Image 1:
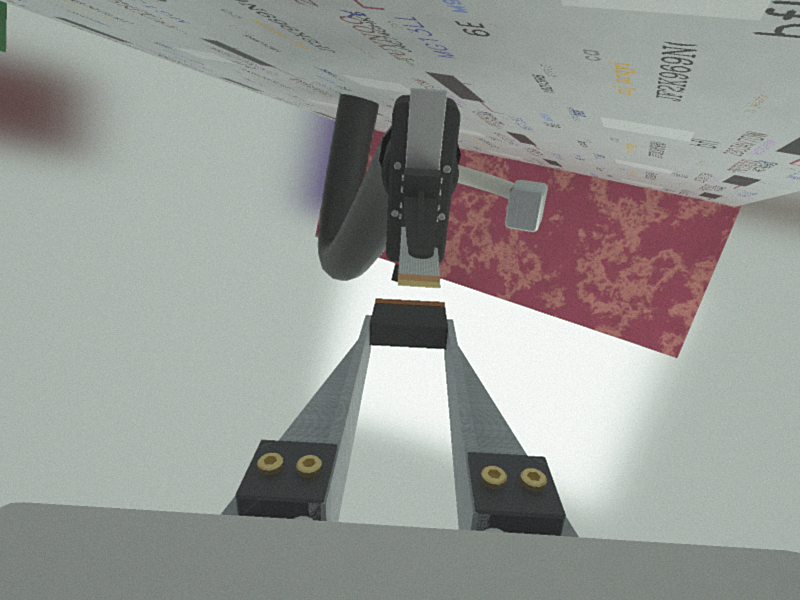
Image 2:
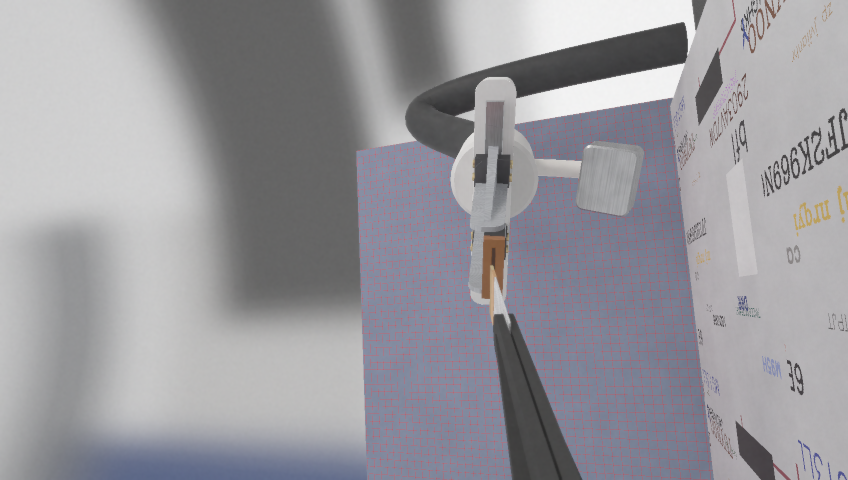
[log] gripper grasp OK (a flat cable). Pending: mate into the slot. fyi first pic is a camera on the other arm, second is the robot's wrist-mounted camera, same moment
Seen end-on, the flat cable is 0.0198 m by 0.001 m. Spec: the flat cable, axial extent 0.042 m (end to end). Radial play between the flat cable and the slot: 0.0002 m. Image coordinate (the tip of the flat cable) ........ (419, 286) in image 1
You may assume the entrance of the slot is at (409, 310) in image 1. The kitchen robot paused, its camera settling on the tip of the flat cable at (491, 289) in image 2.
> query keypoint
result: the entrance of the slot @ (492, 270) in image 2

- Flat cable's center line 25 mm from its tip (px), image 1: (419, 261)
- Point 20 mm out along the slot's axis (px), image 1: (410, 291)
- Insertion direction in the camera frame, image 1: [-0.04, 0.38, -0.92]
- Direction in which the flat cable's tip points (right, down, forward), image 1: [-0.03, 0.52, -0.85]
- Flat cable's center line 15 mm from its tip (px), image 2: (496, 308)
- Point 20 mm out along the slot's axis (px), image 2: (491, 290)
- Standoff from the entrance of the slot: 27.5 mm
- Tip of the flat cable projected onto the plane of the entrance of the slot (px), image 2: (493, 262)
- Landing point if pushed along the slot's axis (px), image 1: (418, 310)
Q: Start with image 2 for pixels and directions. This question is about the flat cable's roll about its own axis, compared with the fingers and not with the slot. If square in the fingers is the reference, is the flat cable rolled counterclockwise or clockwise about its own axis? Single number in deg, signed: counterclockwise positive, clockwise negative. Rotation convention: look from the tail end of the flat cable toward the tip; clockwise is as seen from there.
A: 0
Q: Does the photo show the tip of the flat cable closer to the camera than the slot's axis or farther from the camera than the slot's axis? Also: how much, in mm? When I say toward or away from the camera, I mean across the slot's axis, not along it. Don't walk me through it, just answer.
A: Closer, 3.7 mm
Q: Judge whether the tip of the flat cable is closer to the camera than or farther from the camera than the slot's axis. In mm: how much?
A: Closer, 3.7 mm
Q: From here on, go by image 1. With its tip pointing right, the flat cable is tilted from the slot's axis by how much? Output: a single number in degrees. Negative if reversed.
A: +1
